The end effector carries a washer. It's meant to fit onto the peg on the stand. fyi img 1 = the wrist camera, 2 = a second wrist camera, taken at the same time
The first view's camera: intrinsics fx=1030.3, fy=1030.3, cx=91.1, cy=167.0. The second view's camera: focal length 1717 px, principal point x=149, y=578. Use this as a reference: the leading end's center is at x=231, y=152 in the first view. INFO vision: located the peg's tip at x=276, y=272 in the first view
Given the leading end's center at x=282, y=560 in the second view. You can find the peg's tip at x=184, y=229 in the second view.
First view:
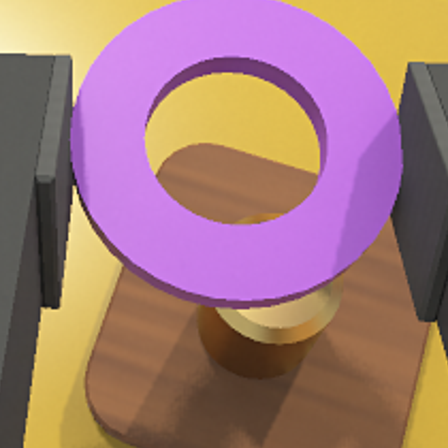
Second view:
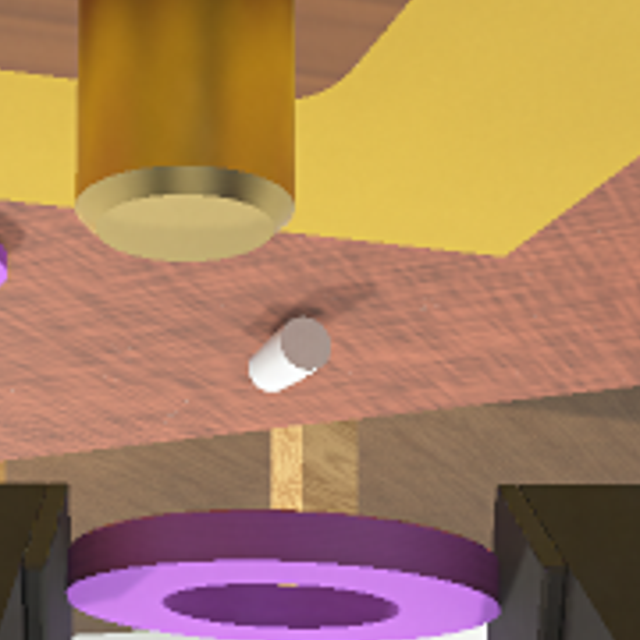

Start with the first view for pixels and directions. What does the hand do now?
Swing the washer's rear end 3° left, pivoting on its leading end. Shift the washer 10.8 mm right and 2.9 mm toward the camera. Then guide it straight on.
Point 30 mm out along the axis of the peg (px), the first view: x=306, y=201
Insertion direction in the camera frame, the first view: [0.04, 0.39, 0.92]
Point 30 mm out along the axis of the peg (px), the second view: x=182, y=534
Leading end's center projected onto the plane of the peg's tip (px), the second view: x=281, y=252
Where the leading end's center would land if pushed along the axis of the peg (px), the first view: x=213, y=234
